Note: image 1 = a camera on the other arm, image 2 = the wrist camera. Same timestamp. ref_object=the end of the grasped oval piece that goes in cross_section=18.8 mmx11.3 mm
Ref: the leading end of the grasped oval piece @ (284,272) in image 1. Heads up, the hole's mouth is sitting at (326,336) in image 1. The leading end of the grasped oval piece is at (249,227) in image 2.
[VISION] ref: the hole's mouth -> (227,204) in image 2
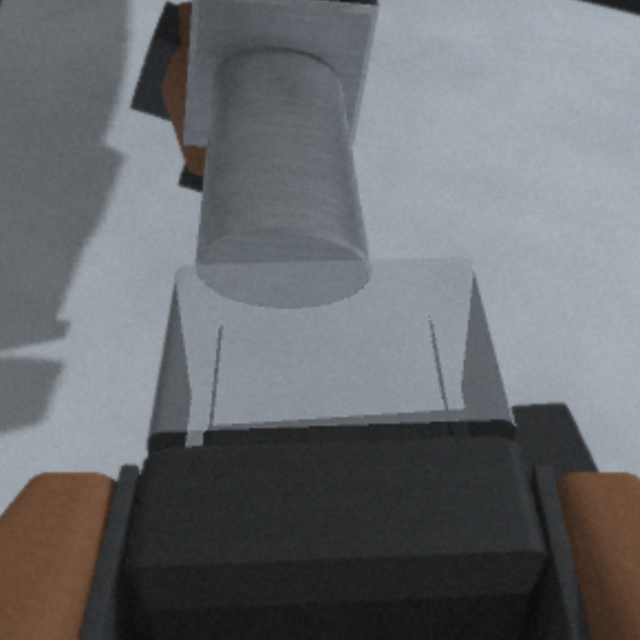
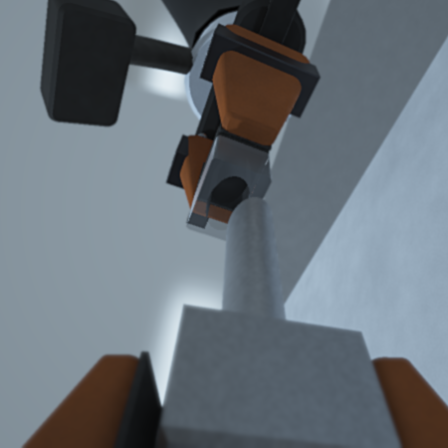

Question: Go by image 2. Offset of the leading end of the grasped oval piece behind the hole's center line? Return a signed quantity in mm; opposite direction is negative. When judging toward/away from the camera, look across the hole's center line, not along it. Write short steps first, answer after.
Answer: Image 2: tip at (249,227), hole at (227,204)
Image 1: tip at (284,272), hole at (326,336)
Let g be the gap along the axis, d the offset away from image 2's camera, and s the offset to the right in image 2
s ≈ 6.3 mm
In image 2 it looks 5.3 mm out along the axis: 0.53 g + 0.85 d - 0.05 s = 5.3
In image 1 it looks 6.7 mm out along the axis: 0.73 g - 0.22 d - 0.65 s = 6.7
Solving: g = 14.1 mm, d = -2.2 mm
Answer: -2.2

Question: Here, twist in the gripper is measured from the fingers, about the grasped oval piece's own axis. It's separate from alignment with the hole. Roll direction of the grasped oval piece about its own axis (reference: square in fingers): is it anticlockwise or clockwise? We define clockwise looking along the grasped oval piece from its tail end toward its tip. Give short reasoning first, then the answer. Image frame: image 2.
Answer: Across its tip, its midline runs from (229,224) to (268,231)
Square in the fingers, that would run from (229,228) to (269,227)
So it's rolled about 14° clockwise
Answer: clockwise

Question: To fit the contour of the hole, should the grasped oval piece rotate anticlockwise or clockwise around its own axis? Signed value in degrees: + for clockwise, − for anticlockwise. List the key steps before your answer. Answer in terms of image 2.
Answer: Across its tip, its midline runs from (229,224) to (268,231)
Matched to the hole, that would run from (230,221) to (267,233)
So it's rolled about 8° anticlockwise
Answer: 8

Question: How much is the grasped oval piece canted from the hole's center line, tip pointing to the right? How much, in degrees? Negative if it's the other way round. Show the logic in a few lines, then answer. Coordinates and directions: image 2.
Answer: Tip at (249,227)
50 mm back along its center line: (255,420)
If it were straight, that would be at (245,426)
The difference has a component of 8.9 px to the right
At about 6.93 px/mm, that's 8.9 / 6.93 = 1.3 mm
Its tail end leans asin(1.3 / 50) = 1° that way, so its tip points to the left
Answer: -1
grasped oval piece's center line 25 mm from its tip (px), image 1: (280,143)
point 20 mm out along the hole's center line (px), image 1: (320,197)
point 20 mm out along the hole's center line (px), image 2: (222,247)
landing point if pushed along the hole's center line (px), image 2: (249,199)
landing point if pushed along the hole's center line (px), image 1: (283,378)

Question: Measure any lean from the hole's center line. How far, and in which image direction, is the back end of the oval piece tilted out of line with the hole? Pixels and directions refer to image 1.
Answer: 2° to the left

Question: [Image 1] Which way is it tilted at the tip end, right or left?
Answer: right
